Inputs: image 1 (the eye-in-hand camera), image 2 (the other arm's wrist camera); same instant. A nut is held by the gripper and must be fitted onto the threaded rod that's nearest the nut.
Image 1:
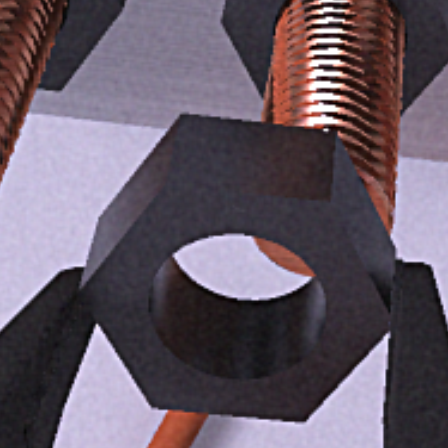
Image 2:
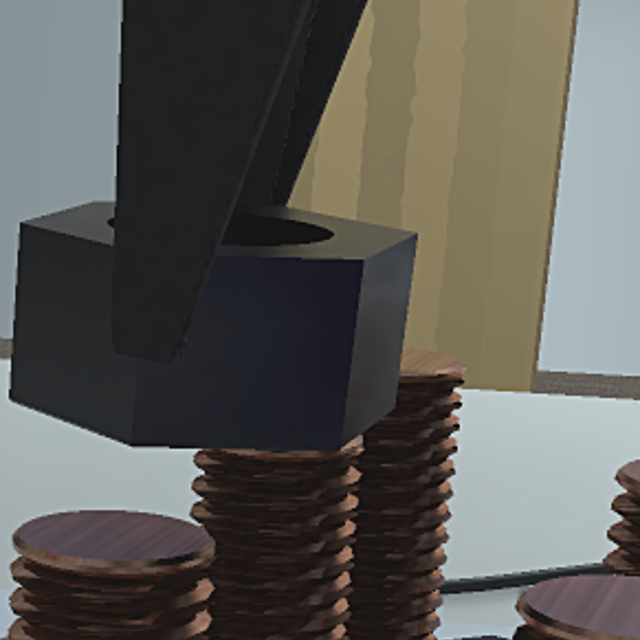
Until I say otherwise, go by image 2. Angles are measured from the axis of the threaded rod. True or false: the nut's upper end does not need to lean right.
true
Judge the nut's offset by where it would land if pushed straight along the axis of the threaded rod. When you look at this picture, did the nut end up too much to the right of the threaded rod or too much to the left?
right
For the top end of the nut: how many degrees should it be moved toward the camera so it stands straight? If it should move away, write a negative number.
-2°
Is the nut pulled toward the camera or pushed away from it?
pushed
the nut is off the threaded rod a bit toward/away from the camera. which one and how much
away, 5.1 mm
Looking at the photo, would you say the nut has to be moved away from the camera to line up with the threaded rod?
No
